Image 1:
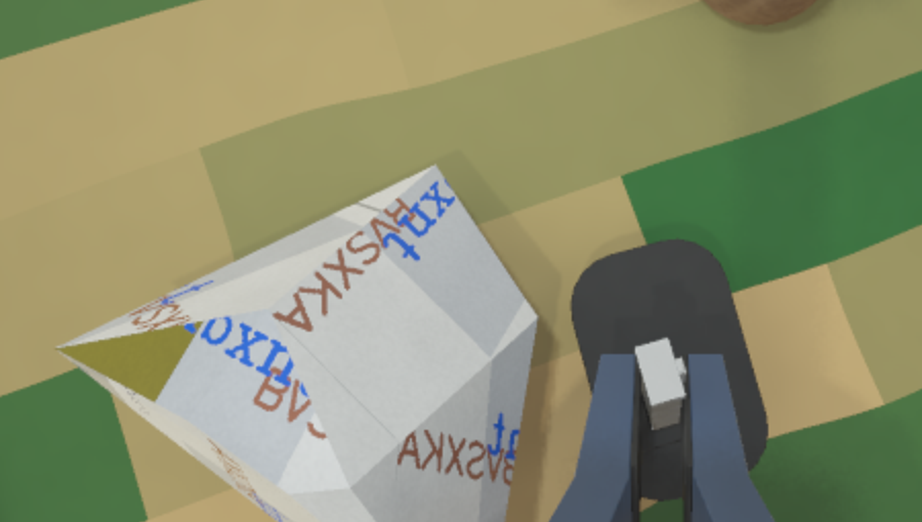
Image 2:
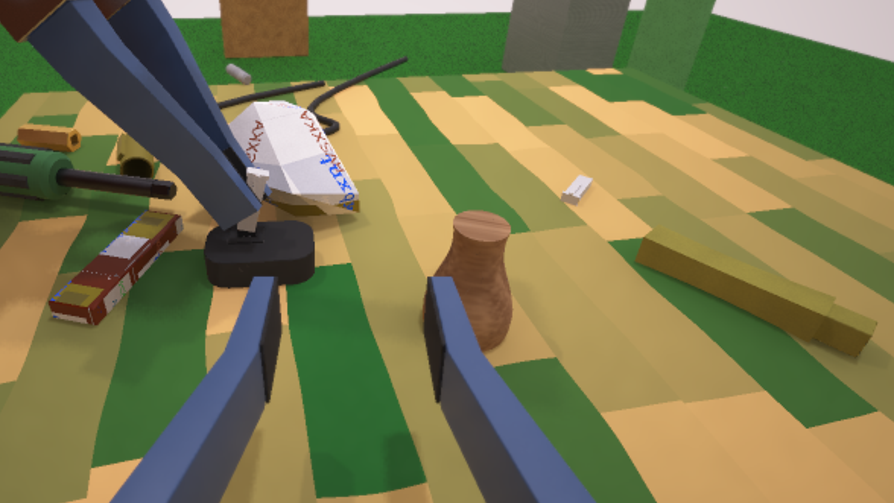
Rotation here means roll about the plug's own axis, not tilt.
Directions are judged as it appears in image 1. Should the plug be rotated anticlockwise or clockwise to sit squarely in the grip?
clockwise

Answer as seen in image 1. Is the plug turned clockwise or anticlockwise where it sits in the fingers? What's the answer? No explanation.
anticlockwise
